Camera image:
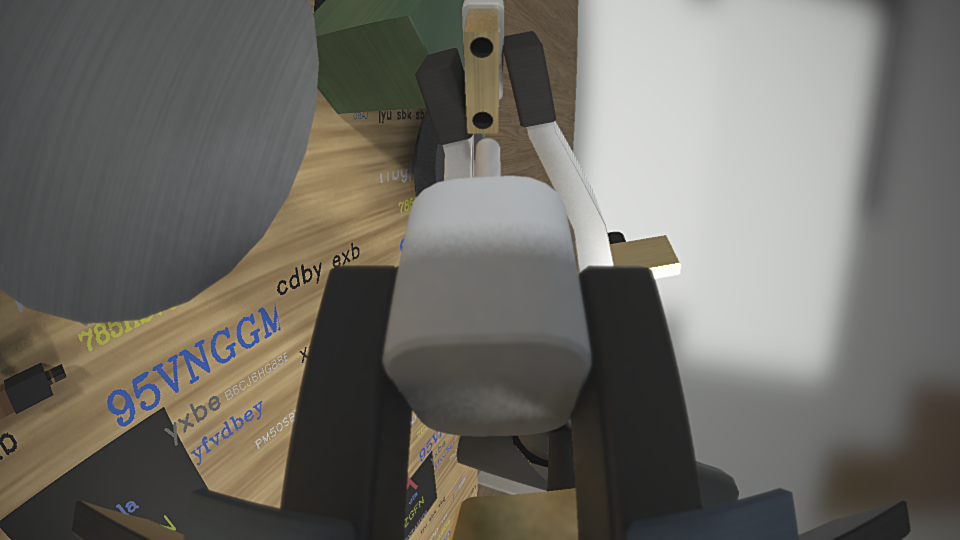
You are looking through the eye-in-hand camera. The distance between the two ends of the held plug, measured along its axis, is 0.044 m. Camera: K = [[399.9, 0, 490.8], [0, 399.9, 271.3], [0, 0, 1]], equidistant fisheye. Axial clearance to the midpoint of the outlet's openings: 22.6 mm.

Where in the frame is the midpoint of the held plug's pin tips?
(491, 186)

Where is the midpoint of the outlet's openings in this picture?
(482, 85)

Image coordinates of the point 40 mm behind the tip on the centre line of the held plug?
(491, 373)

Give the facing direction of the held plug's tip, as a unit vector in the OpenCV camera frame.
[0.00, -0.77, 0.63]

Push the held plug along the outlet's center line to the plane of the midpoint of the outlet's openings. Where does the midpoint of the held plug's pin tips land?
(491, 126)

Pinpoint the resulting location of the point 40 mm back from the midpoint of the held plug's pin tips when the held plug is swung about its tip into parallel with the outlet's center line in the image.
(490, 377)

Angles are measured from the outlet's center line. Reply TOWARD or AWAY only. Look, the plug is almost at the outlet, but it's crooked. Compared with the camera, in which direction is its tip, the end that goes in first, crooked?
AWAY

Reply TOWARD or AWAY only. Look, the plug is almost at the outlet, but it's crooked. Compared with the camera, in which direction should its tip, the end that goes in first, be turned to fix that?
TOWARD

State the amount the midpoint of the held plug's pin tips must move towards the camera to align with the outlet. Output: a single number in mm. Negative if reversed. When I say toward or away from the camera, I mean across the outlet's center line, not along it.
+11.2

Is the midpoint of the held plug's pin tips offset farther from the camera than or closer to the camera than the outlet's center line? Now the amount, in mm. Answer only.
farther, 11.2 mm

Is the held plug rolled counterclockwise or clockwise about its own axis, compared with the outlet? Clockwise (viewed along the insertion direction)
counterclockwise

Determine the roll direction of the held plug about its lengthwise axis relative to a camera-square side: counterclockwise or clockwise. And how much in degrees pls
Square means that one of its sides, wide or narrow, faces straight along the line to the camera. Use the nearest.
counterclockwise, 3°

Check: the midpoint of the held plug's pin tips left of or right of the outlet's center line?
right

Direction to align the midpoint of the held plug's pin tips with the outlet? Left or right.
left

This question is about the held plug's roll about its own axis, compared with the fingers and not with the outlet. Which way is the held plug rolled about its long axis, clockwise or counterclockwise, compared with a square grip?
counterclockwise
